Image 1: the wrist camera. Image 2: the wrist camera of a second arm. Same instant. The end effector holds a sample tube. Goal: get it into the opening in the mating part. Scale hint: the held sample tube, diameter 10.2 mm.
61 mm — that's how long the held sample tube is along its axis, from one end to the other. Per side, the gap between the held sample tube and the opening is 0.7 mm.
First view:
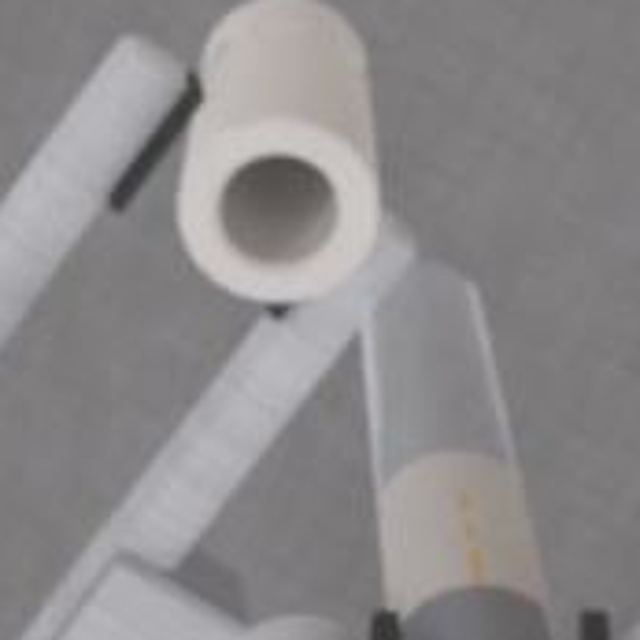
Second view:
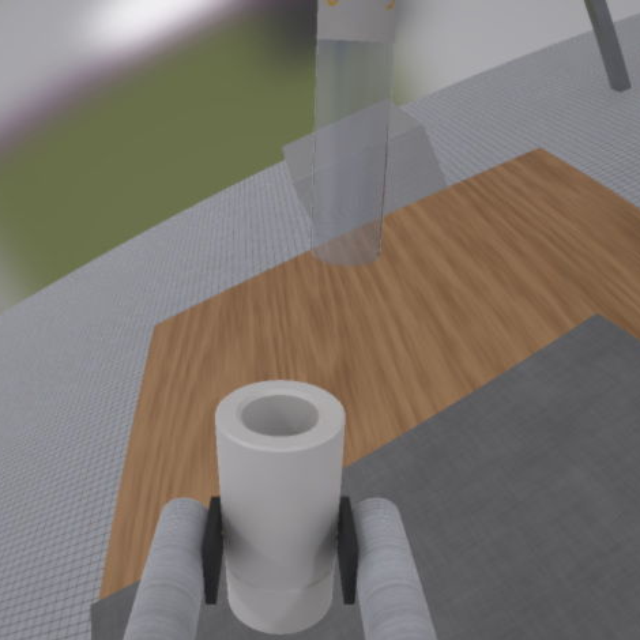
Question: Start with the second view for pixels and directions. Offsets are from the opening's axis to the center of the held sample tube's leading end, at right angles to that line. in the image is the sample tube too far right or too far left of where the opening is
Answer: too far right

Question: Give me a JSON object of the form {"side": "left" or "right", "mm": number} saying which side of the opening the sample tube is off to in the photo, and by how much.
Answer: {"side": "right", "mm": 8.8}

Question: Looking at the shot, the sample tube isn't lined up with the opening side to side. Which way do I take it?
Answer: Left

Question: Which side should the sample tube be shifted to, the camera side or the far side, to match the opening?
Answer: The camera side, 8.3 mm.

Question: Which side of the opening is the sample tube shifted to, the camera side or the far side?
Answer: The far side, 8.3 mm.
